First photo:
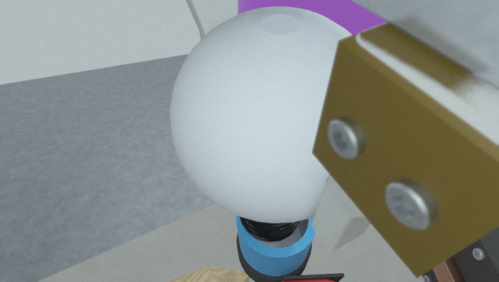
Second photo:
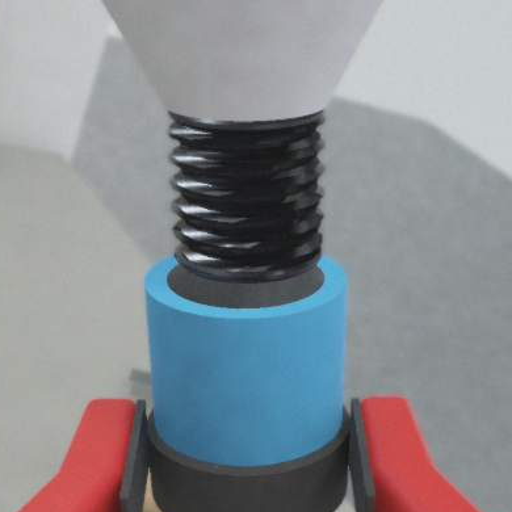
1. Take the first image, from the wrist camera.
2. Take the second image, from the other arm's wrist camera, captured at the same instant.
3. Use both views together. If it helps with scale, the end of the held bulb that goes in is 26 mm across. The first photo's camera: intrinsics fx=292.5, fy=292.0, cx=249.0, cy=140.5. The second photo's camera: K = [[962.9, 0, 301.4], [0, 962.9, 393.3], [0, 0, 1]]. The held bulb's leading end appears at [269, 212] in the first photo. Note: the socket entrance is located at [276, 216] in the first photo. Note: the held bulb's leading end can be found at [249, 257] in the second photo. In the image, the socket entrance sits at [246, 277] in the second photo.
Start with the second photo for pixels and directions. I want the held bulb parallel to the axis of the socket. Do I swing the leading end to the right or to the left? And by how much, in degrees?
0°

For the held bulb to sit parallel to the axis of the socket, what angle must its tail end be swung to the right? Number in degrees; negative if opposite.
0

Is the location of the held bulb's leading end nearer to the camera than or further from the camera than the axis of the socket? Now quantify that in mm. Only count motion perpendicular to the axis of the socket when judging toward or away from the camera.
3.0 mm further

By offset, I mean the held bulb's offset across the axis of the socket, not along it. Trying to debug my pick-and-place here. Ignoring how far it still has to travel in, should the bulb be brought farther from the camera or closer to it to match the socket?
Closer

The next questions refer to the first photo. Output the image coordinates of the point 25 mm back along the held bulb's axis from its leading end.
[271, 182]

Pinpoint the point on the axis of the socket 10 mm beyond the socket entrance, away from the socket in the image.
[277, 205]

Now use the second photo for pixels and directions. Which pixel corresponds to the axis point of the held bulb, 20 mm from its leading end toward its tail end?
[246, 140]

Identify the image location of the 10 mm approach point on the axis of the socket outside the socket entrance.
[244, 220]

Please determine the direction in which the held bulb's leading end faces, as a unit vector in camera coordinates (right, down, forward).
[-0.01, 0.88, 0.48]

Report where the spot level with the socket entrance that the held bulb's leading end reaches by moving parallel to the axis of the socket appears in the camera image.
[249, 270]

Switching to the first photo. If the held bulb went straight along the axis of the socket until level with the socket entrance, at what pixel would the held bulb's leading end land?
[269, 215]
